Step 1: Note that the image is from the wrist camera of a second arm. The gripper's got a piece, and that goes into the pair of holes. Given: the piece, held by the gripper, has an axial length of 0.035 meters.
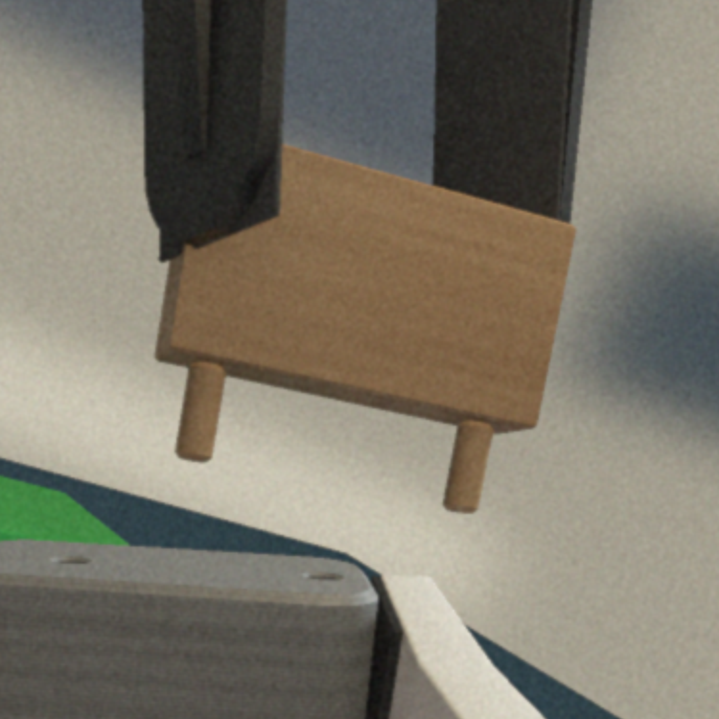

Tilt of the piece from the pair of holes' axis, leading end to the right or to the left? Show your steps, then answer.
Leading end at (330, 486)
30 mm back along its center line: (376, 232)
If it were straight, that would be at (355, 218)
The difference has a component of 25.9 px to the right
At about 8.75 px/mm, that's 25.9 / 8.75 = 3.0 mm
Its back end leans asin(3.0 / 30) = 6° that way, so its leading end points to the left
So: Left
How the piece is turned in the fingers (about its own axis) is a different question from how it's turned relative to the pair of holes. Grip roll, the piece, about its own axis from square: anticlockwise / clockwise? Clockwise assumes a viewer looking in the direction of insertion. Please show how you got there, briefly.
Across its leading end, its midline runs from (174, 456) to (474, 514)
Square in the fingers, that would run from (203, 455) to (435, 513)
So it's rolled about 23° clockwise
So: Clockwise
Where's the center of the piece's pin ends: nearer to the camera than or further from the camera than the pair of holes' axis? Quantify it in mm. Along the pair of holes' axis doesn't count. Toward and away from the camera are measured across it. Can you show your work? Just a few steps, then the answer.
Leading end at (330, 486), pair of holes at (196, 568)
Gap along the axis ≈ 13.4 mm
Pushed straight in, it lands at (320, 595)
Its miss has a component of 19.0 px nearer to the camera
Scale that way ≈ 1.47 px/mm
Offset = 19.0 / 1.47 = 12.9 mm
So: Nearer, 12.9 mm
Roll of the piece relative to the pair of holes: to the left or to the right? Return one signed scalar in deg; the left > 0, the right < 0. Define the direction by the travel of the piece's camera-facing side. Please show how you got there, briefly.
Across its leading end, its midline runs from (174, 456) to (474, 514)
Matched to the pair of holes, that would run from (170, 460) to (491, 513)
So it's rolled about 16° to the right
So: -16
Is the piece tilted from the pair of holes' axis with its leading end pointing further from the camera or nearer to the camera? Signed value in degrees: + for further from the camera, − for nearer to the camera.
-11
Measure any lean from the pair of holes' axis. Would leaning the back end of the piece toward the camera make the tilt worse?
No
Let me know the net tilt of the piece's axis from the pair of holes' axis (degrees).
12°
